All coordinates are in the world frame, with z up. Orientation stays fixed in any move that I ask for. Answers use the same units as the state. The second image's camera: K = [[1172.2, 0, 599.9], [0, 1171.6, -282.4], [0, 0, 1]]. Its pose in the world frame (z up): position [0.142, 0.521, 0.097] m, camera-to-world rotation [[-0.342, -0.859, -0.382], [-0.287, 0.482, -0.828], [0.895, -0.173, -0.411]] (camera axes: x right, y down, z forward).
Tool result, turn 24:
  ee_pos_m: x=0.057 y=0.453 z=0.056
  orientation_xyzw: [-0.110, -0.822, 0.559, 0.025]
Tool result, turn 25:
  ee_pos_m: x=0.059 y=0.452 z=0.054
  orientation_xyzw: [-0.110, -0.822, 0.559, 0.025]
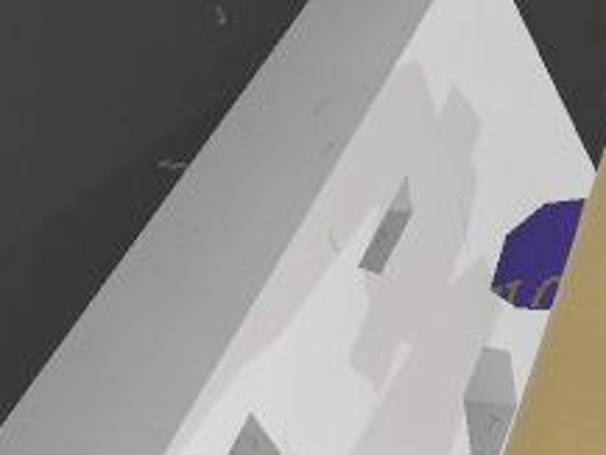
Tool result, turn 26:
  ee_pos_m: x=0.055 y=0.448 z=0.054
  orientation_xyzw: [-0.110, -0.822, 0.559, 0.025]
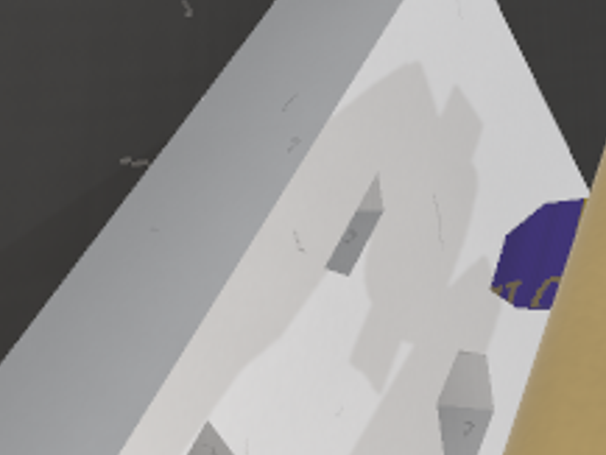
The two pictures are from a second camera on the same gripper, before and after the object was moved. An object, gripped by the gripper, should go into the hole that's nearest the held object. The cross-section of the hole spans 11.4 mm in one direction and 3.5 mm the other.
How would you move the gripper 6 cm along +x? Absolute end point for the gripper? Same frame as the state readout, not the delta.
x=0.115 y=0.448 z=0.054
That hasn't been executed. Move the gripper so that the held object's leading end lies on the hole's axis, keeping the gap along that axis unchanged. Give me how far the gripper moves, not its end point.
x=0.009 y=0.003 z=0.000
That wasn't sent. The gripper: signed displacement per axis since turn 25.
x=-0.004 y=-0.004 z=0.000
